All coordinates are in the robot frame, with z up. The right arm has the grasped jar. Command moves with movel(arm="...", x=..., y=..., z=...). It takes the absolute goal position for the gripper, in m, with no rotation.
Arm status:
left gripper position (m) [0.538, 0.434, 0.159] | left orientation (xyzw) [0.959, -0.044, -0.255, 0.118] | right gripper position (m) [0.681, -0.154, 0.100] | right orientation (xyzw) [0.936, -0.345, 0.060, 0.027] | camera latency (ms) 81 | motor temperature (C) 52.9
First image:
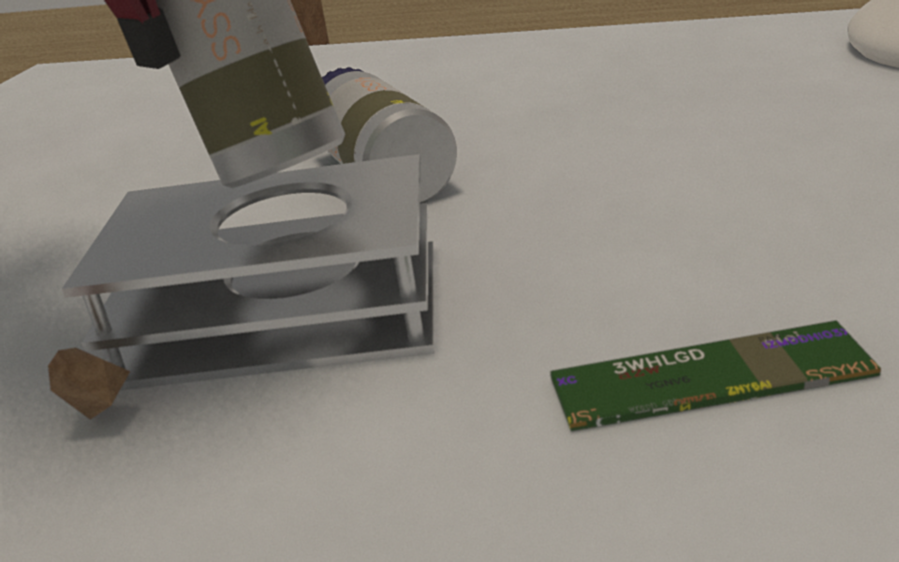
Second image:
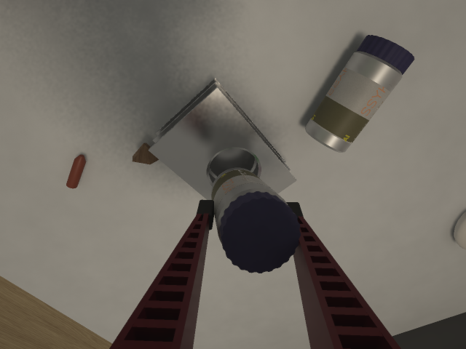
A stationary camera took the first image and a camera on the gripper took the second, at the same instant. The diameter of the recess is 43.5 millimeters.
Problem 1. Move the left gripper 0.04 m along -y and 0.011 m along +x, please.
movel(arm="left", x=0.549, y=0.394, z=0.159)

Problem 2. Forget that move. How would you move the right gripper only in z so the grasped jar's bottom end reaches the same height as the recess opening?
movel(arm="right", x=0.681, y=-0.154, z=0.082)
